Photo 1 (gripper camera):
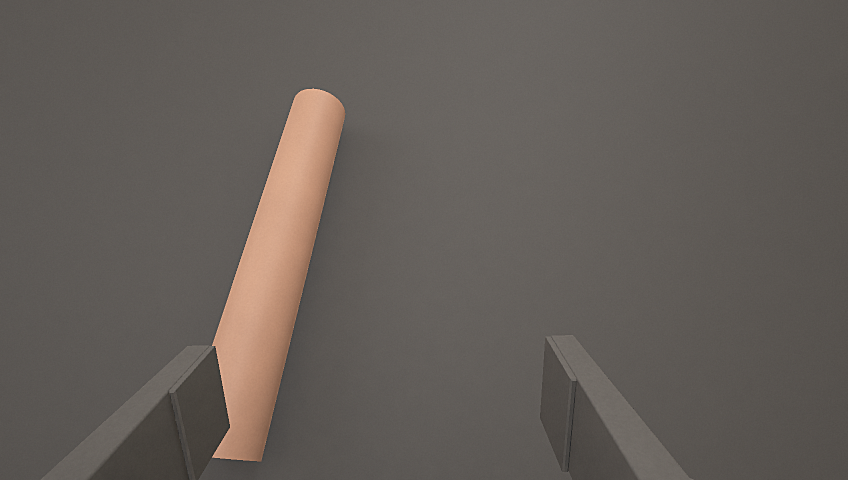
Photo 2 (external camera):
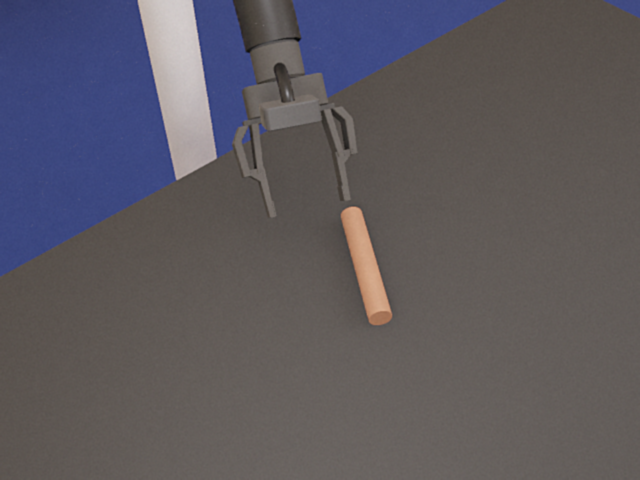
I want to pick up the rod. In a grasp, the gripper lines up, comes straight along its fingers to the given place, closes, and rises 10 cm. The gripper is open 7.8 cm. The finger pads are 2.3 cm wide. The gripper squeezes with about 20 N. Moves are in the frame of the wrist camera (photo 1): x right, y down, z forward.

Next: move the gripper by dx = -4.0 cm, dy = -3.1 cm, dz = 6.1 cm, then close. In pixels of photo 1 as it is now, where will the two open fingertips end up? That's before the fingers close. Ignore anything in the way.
(195, 253) and (395, 248)

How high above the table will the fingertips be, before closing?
1.6 cm

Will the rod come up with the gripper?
Yes
